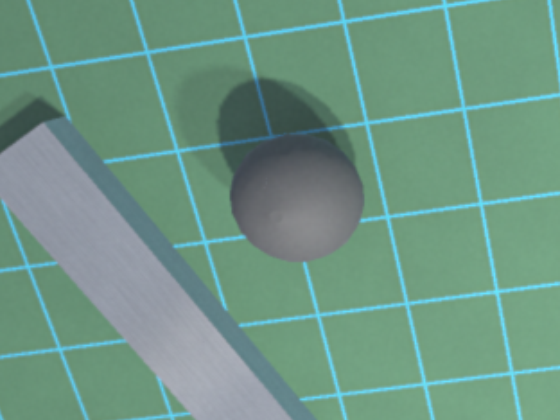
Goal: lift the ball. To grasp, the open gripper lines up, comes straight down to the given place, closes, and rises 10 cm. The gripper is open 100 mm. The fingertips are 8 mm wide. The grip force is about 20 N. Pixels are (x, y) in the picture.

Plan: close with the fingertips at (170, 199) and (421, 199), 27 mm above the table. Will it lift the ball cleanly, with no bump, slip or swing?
Yes.
